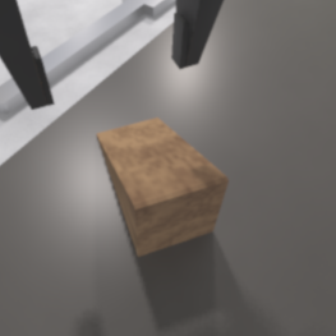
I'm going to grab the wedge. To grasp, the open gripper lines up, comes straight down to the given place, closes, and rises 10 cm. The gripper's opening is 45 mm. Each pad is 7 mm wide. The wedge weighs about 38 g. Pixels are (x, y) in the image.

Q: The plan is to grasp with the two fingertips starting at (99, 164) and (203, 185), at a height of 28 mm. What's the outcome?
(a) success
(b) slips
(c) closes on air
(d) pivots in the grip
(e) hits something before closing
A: e
